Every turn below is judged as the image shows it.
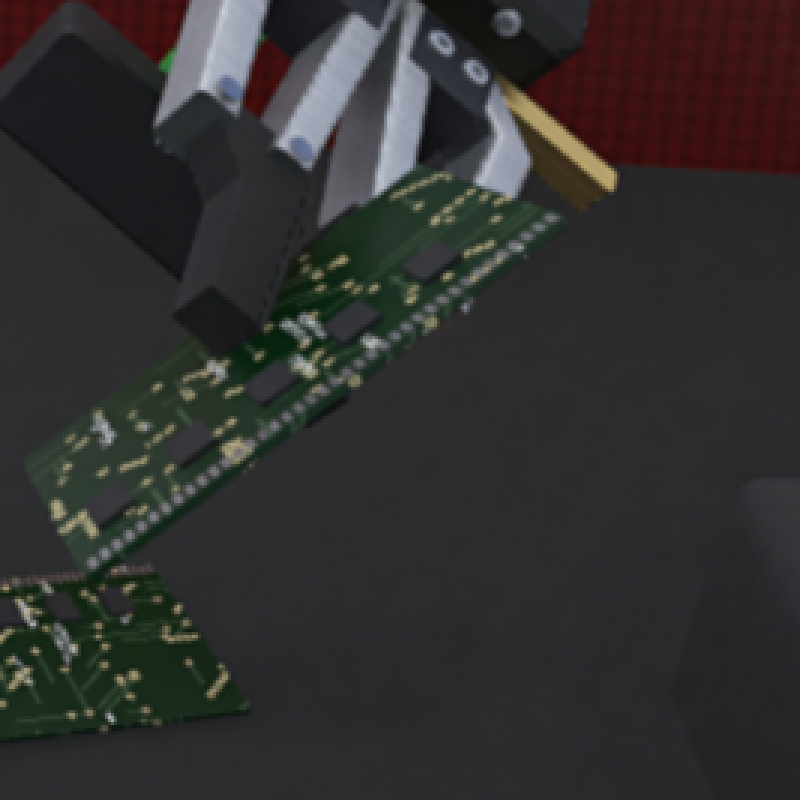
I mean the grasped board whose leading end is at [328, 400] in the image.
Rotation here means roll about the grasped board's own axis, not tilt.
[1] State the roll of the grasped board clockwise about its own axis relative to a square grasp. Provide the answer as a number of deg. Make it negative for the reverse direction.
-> 13.1
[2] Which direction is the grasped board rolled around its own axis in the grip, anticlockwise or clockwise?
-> Clockwise
